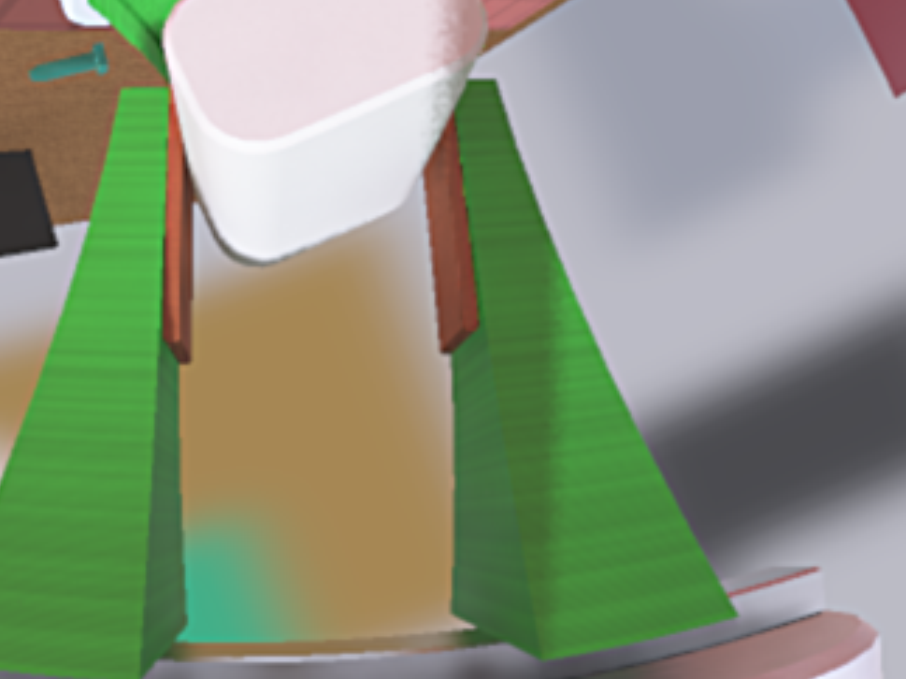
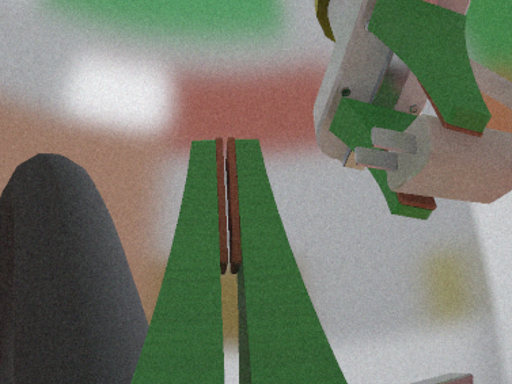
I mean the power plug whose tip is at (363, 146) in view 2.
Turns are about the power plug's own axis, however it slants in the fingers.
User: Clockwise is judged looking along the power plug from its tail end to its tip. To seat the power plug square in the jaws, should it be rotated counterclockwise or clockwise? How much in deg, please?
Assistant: 24° clockwise
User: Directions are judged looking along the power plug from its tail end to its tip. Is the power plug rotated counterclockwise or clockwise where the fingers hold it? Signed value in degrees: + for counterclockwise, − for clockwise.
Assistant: +24
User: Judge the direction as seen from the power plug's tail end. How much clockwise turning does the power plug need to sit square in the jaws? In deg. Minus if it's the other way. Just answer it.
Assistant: +24
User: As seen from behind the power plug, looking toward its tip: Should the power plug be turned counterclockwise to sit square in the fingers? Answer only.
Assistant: no
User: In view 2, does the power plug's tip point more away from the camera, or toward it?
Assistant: toward
